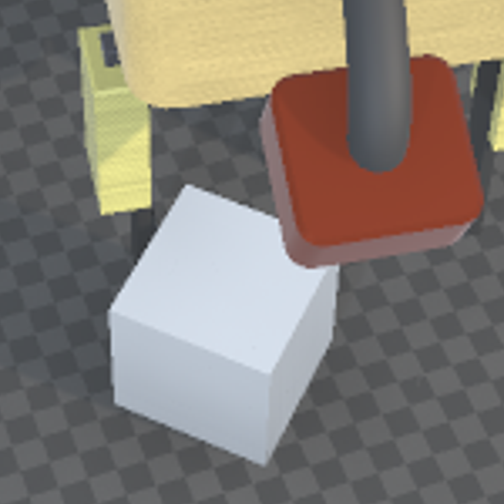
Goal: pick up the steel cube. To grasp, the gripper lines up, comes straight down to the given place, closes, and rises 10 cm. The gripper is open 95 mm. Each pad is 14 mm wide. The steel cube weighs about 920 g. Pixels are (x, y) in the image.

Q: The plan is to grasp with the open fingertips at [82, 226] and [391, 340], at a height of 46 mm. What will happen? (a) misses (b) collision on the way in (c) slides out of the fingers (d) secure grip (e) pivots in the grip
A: d
